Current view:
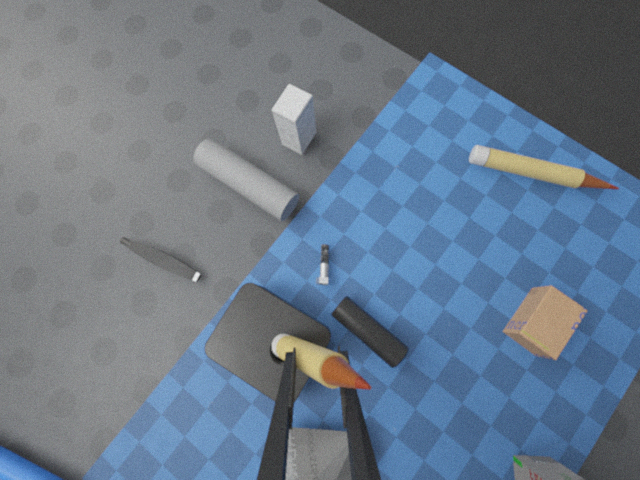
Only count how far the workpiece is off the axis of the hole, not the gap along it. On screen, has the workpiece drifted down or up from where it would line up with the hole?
Up

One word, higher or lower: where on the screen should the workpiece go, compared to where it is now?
lower

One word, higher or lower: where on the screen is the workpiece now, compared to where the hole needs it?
higher

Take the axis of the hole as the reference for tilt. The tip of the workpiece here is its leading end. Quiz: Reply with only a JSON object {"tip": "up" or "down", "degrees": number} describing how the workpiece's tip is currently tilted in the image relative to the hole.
{"tip": "up", "degrees": 3}

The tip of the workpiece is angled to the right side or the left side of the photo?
It is angled to the left side.

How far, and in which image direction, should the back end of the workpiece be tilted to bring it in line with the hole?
25° to the left
